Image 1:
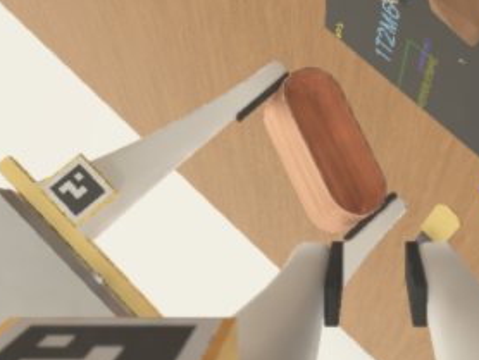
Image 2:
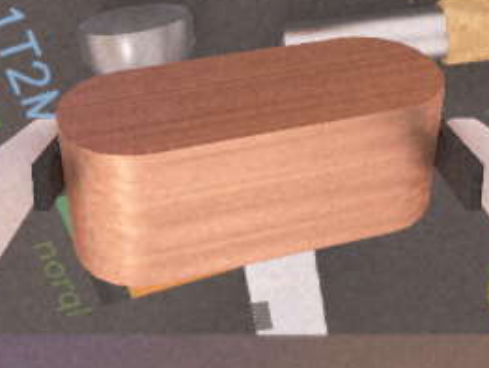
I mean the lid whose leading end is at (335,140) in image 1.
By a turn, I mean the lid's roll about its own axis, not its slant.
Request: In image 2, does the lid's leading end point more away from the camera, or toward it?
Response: away

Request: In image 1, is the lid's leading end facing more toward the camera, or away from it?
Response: toward

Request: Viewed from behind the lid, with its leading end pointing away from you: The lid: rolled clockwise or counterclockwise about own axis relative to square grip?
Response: counterclockwise

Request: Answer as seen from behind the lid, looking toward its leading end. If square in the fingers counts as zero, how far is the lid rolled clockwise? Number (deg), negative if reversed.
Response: -18.4

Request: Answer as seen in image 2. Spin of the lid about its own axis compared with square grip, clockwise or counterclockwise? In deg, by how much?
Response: counterclockwise, 18.4°
